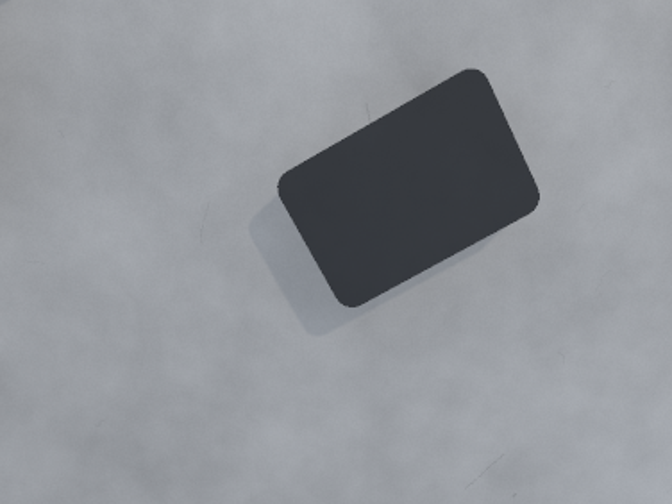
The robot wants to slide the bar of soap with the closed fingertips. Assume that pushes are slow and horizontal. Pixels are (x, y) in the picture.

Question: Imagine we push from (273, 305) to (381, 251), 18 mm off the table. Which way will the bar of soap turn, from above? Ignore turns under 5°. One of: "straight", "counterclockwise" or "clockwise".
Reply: counterclockwise

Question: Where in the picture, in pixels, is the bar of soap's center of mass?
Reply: (408, 194)

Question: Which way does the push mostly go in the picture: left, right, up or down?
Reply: right
